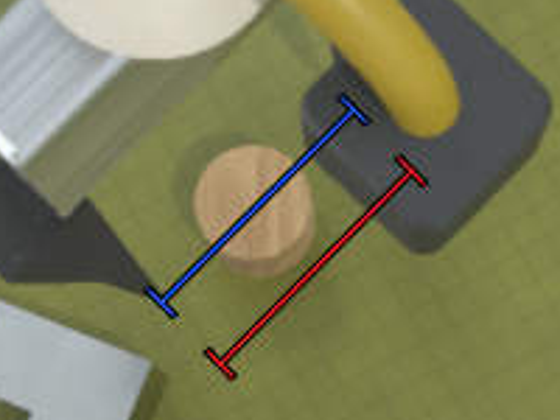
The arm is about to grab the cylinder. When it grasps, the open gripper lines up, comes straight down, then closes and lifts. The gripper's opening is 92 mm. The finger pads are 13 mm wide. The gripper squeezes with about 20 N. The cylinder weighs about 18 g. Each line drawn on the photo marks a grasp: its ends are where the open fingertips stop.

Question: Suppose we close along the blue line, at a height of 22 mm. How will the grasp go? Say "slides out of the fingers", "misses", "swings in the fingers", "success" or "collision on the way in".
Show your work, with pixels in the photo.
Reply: Open fingertips: (161, 302) and (353, 109)
Way in: clear.
The fingers overlap it by 3 mm from their tips.
Width at the pads: 38 mm
Once gripped, the pads press on it head-on.
Weight: about 18 g
Center of mass: (256, 212), 1 mm horizontally from the middle of where it's gripped
The pads can hold that.
Answer: success
